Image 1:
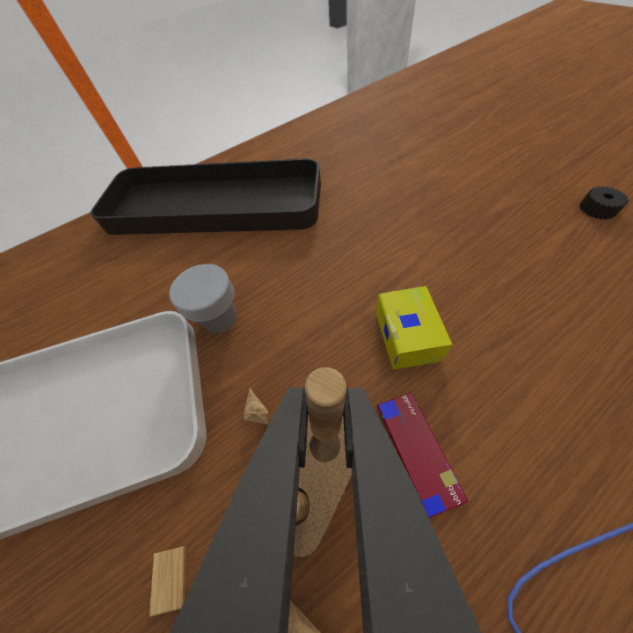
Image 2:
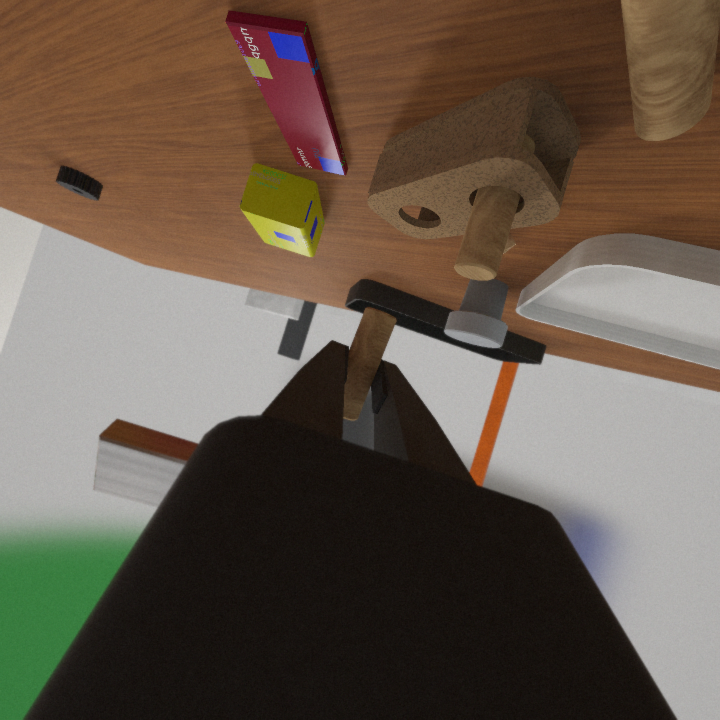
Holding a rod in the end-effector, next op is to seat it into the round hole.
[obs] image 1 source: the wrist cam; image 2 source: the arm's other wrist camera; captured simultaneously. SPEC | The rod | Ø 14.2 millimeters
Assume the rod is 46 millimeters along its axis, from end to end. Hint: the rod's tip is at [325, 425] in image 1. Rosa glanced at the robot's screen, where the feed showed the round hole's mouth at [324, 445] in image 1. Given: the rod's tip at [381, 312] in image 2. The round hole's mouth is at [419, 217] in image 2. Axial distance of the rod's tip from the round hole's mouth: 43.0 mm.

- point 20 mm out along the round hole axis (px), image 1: [322, 438]
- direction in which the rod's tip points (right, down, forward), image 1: [0.02, 0.60, 0.80]
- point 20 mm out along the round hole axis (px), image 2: [405, 262]
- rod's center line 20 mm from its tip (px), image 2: [364, 357]
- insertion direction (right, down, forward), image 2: [0.30, -0.95, 0.02]
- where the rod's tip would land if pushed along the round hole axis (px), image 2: [411, 215]
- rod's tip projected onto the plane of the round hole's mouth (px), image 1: [330, 442]
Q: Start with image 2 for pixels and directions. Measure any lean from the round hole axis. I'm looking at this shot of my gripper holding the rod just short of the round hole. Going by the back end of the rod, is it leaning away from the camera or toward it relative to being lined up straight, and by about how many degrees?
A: Away from the camera, 3°
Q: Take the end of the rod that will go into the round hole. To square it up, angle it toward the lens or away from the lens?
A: Away from the lens
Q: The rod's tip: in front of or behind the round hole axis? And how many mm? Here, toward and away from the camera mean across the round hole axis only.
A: 0.8 mm behind
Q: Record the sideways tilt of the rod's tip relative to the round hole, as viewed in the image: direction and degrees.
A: Right, 4°
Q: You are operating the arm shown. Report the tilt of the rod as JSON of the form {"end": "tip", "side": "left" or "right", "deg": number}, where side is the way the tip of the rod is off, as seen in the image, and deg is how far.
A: {"end": "tip", "side": "right", "deg": 4}
